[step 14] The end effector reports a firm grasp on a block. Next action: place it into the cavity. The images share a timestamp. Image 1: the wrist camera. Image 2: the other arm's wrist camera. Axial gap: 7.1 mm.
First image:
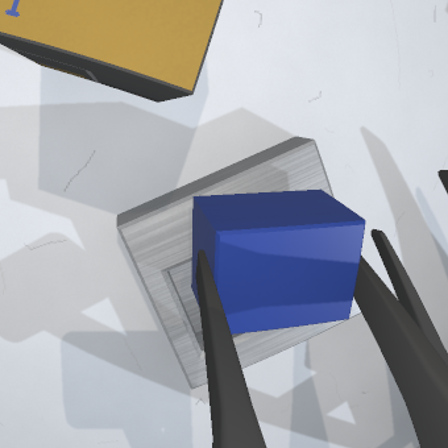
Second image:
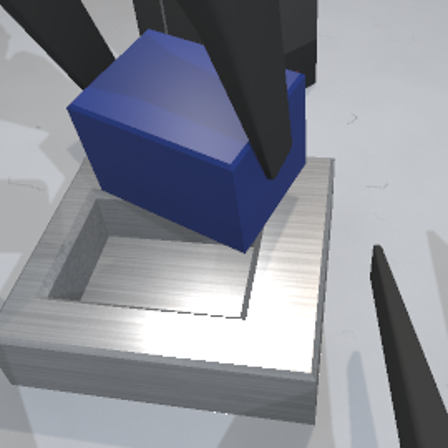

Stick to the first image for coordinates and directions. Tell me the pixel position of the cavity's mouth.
[246, 289]
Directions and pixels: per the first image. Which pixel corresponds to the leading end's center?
[256, 238]
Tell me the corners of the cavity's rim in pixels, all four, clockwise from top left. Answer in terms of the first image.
[167, 273], [291, 218], [318, 302], [202, 353]
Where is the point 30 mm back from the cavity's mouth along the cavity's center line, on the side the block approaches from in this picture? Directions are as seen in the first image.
[269, 322]
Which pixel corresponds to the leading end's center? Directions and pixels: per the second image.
[203, 179]
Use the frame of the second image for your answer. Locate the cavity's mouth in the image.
[158, 246]
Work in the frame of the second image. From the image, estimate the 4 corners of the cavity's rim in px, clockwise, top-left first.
[94, 193], [261, 204], [239, 312], [44, 292]
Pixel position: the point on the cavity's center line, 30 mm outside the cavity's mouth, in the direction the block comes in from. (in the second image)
[137, 160]
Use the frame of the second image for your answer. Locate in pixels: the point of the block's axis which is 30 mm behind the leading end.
[186, 98]
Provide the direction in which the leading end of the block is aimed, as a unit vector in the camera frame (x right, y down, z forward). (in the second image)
[0.10, 0.62, 0.78]
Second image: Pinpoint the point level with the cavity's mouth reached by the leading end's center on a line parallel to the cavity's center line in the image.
[206, 197]
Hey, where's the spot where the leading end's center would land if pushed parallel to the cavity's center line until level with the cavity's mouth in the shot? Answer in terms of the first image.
[251, 232]
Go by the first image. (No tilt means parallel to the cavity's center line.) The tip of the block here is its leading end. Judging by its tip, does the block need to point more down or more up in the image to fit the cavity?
down
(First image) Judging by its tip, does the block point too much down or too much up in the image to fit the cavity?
up
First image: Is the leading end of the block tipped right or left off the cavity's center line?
Left
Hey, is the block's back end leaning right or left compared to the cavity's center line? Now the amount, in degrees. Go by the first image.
Right, 3°
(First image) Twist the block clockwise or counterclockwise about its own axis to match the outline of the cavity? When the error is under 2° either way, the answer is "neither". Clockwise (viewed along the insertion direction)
Counterclockwise
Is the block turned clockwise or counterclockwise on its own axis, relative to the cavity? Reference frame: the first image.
Clockwise
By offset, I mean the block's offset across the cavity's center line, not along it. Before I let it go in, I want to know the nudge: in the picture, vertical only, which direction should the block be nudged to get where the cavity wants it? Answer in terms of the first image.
Down
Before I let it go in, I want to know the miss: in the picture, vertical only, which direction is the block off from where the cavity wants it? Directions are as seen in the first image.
Up
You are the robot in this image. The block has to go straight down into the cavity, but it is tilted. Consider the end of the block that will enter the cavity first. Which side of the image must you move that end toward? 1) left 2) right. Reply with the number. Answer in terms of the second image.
1
